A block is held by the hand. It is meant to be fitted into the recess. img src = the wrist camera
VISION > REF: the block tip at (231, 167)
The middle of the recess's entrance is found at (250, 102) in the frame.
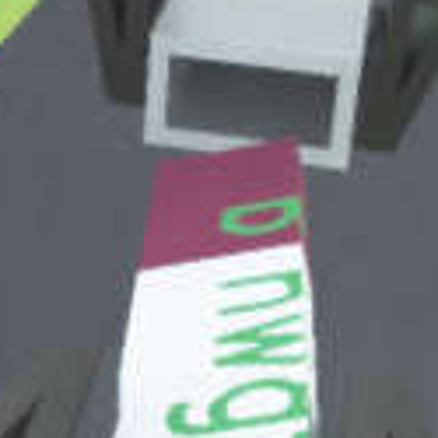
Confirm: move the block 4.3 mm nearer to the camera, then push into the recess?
Not yet. Tilt the block's tail end 5° to the left and 4° further from the camera, pivoting on its tip. Twist it 17° clockwise, as seen from its tail end. Then make that move, and slide it straight in.

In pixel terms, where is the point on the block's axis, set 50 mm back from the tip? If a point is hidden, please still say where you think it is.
(220, 350)

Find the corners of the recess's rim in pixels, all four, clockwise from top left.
(169, 53), (339, 76), (329, 149), (163, 127)

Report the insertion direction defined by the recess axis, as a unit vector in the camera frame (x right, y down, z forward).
[0.11, -0.47, 0.88]

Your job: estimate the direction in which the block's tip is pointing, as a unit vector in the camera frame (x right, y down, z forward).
[0.01, -0.43, 0.90]

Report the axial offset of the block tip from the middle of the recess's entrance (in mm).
12.5 mm

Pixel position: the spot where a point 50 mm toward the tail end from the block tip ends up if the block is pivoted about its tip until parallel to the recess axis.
(173, 368)

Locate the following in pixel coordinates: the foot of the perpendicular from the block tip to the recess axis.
(239, 138)

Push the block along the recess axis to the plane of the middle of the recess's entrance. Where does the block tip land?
(242, 130)
